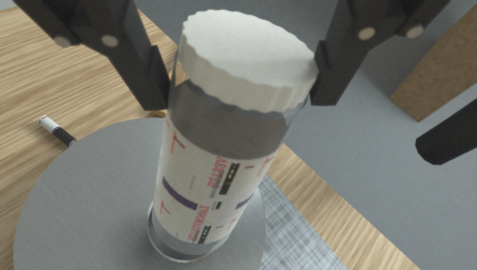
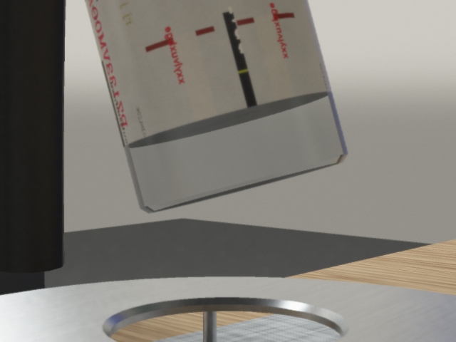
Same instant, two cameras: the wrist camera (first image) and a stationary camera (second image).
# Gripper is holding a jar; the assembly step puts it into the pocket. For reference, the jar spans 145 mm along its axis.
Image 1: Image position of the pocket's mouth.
[187, 219]

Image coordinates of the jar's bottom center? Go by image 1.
[194, 214]

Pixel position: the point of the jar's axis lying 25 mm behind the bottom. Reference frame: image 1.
[200, 197]

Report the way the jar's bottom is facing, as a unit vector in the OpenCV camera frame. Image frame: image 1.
[-0.28, 0.68, 0.67]

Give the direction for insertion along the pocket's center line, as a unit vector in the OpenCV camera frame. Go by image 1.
[-0.22, 0.49, 0.84]

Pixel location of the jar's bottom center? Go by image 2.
[245, 187]

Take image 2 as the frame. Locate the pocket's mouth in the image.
[226, 322]

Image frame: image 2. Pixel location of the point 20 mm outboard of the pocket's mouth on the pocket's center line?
[225, 253]

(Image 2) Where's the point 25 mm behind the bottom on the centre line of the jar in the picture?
[223, 104]

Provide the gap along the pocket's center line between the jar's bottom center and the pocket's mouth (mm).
39.0

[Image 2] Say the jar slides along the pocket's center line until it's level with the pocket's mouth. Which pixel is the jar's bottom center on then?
[245, 320]

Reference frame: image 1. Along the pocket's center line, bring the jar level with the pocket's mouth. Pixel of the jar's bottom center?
[190, 226]

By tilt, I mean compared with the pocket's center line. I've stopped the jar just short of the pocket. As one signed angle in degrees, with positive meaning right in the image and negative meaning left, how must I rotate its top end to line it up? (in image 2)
14.7°

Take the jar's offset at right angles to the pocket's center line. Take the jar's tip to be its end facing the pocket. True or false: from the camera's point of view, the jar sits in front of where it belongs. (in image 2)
False

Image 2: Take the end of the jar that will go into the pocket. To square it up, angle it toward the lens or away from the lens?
Away from the lens

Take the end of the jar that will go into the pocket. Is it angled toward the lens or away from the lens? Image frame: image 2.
Toward the lens

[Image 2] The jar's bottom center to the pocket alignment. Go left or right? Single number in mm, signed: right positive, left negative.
-5.7

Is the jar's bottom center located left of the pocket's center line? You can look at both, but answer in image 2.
No

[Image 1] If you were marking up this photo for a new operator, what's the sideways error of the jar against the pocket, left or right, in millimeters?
Right, 2.6 mm
